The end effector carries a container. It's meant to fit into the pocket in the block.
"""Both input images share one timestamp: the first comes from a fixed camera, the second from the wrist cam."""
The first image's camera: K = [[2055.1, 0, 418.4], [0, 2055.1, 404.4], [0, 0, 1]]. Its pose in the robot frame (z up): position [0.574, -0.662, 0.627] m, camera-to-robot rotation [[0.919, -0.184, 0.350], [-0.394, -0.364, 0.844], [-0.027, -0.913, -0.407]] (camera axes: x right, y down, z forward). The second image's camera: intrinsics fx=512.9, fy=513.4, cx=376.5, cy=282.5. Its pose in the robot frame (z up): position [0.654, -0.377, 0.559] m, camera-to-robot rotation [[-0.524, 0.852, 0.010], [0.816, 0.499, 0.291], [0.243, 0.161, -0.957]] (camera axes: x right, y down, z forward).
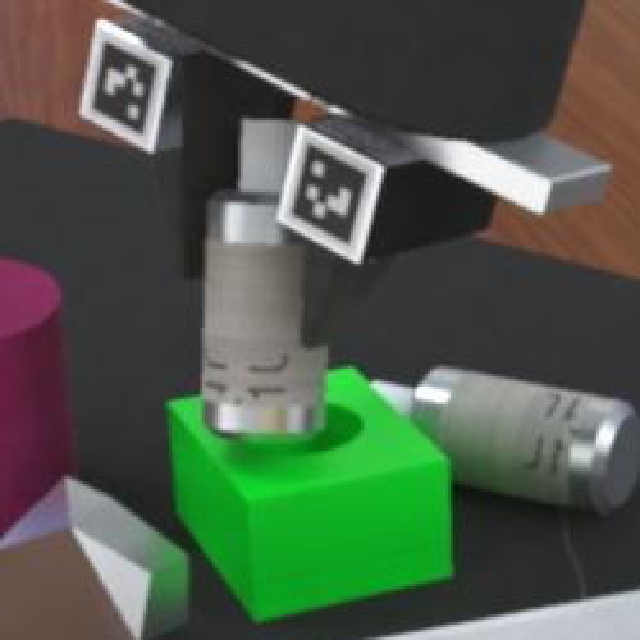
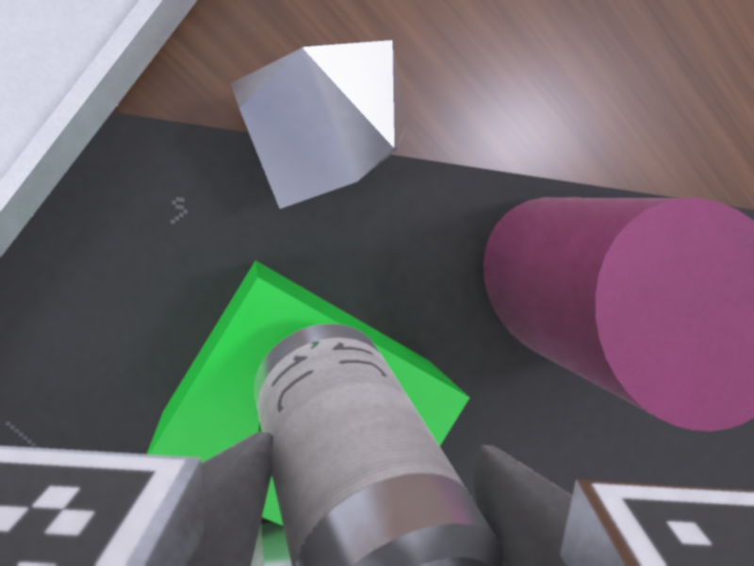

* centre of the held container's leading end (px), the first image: (263, 435)
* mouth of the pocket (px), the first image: (298, 427)
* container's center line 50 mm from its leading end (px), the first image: (272, 145)
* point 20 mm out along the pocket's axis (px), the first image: (292, 323)
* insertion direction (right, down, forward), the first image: [0.03, 0.91, 0.41]
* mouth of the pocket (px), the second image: (324, 431)
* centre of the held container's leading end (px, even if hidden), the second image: (317, 373)
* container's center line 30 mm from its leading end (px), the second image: (378, 519)
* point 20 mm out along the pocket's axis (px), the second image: (345, 493)
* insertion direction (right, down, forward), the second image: [-0.24, -0.16, 0.96]
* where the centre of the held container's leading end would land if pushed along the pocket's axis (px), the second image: (314, 367)
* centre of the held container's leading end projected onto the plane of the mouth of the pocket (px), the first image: (264, 453)
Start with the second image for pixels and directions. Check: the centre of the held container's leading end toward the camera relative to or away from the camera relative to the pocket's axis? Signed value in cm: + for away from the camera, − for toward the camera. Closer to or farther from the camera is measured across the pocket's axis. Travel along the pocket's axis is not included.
-1.19
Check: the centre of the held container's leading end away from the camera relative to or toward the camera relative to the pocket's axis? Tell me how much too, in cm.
toward, 1.19 cm
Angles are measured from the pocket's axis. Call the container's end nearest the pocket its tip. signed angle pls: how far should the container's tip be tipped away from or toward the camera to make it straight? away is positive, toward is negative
+17°
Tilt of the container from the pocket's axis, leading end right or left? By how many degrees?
left, 1 degree
